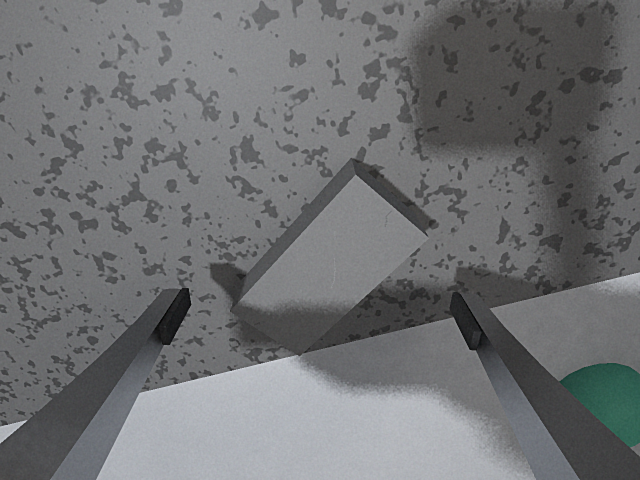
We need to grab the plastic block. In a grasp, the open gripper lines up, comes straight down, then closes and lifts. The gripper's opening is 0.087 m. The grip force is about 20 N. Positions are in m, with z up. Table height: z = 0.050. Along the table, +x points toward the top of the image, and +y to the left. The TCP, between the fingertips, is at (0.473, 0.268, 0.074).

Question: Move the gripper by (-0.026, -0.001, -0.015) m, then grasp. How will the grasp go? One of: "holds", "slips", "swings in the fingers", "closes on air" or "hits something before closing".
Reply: slips

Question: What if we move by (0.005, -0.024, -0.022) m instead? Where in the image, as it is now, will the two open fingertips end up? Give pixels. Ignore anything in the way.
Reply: (270, 251) and (498, 255)
